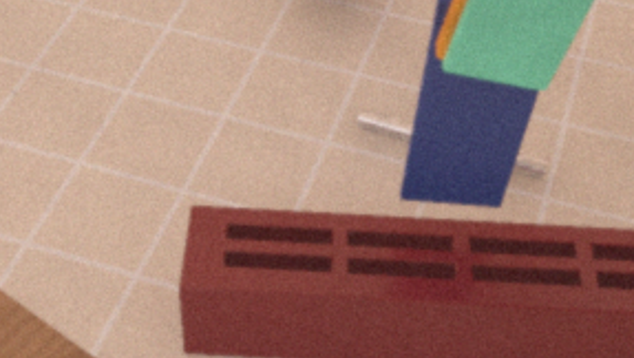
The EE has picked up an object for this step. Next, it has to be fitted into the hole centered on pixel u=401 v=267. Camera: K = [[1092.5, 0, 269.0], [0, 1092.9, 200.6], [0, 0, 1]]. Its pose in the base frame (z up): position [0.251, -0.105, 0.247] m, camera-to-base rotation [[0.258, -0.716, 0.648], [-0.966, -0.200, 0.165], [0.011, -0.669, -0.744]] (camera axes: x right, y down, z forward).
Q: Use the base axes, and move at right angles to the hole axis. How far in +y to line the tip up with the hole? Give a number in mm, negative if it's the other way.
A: 8.3
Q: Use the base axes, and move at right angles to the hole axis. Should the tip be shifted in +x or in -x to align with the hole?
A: -x
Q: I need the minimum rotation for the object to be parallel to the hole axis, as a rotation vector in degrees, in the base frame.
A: [-2, 7, 0]
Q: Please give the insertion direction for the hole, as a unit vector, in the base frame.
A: [0.00, 0.00, -1.00]
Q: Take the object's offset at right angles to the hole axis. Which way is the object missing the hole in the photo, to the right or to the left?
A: It's missing it to the right.
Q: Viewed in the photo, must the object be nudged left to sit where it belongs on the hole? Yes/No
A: Yes
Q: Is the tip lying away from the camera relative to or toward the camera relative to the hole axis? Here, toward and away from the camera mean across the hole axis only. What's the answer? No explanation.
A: away
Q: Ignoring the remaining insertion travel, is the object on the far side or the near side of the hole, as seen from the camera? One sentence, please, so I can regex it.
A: It is on the far side.
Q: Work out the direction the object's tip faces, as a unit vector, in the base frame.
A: [0.13, 0.04, -0.99]
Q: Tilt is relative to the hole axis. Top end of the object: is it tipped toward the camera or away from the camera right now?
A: toward
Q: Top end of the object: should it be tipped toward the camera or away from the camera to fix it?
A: away
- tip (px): (449, 199)
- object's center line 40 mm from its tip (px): (476, 99)
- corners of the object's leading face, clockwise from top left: (400, 190), (499, 198), (500, 208), (399, 200)
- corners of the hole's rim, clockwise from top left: (347, 257), (455, 263), (456, 278), (347, 272)
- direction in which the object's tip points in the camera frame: [-0.01, 0.56, 0.83]
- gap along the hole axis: 10.6 mm
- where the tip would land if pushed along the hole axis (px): (444, 226)
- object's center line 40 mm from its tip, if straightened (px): (473, 82)
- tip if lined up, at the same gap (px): (406, 241)
